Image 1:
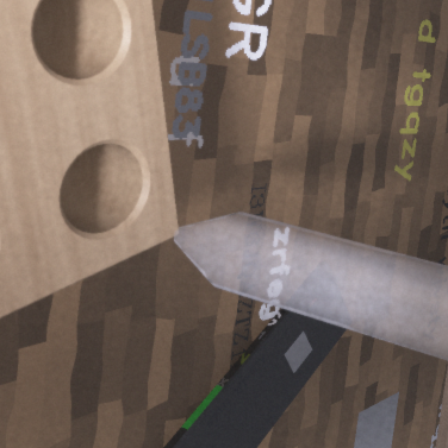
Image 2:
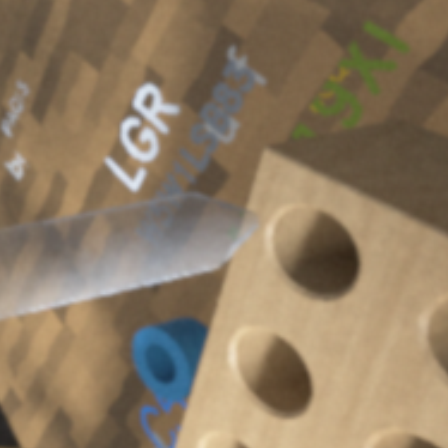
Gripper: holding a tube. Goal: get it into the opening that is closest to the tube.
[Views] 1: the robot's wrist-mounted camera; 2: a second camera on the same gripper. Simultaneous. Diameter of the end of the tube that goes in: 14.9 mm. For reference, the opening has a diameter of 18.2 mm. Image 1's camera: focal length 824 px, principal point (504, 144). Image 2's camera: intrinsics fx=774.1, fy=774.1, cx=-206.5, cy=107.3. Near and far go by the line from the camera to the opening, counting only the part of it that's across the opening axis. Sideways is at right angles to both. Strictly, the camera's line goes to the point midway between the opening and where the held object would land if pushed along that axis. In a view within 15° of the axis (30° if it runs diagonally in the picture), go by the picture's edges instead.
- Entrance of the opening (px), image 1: (107, 189)
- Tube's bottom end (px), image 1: (181, 235)
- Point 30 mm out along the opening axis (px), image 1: (218, 223)
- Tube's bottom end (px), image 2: (250, 219)
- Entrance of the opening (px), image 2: (309, 251)
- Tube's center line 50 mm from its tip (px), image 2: (39, 264)
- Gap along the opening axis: 14 mm
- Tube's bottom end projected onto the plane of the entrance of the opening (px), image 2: (301, 207)
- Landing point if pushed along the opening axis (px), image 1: (131, 219)
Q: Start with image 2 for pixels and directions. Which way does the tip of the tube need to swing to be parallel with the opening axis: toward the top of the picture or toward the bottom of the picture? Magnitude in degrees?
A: Up, 1.4 degrees
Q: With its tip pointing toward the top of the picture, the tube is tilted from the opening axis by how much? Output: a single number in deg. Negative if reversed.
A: -1.4
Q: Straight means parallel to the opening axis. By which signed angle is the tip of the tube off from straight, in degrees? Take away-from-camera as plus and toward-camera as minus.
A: -1.7°
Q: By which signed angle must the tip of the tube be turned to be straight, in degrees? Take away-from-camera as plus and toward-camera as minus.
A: +1.7°
